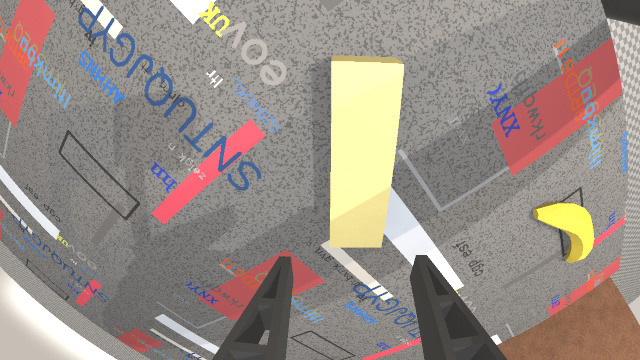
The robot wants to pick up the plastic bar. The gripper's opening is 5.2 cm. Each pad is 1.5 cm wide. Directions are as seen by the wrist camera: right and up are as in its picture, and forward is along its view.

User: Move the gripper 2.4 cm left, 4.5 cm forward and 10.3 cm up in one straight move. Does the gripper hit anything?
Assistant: Yes.

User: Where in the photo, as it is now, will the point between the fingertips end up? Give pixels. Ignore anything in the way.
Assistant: (303, 68)
